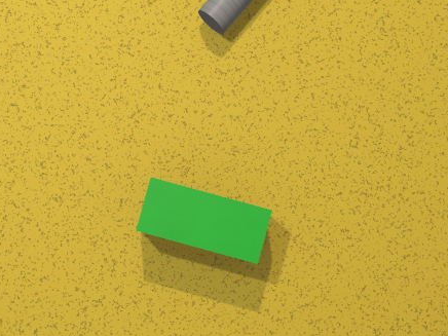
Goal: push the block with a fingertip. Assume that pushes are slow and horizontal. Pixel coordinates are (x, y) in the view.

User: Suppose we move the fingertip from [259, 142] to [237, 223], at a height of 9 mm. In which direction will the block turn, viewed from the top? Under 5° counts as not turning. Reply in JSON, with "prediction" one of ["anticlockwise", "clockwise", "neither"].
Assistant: {"prediction": "clockwise"}
